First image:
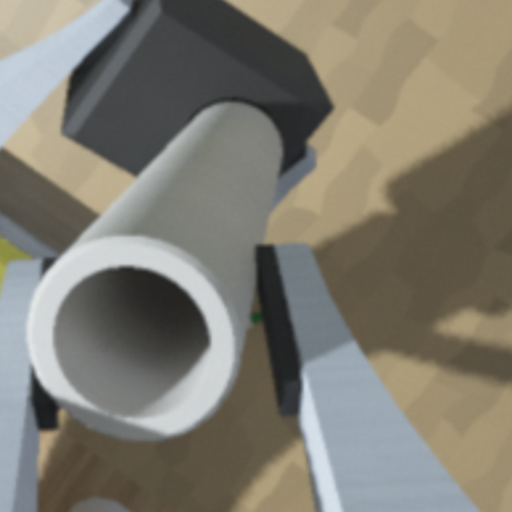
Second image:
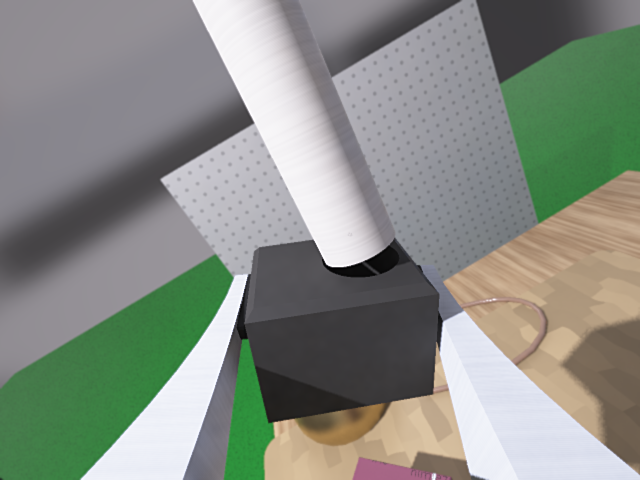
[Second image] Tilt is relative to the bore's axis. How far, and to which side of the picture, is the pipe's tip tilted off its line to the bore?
19.9° to the right

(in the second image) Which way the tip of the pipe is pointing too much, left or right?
It points too much to the right.

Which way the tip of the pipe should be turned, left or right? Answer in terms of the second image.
It should be turned to the left.

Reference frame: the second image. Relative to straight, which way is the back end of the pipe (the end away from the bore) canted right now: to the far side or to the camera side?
Far side

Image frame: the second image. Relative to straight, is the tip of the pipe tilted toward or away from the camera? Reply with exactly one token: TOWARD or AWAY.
TOWARD

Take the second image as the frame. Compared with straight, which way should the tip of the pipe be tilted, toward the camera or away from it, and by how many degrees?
Away from the camera, 3.1°
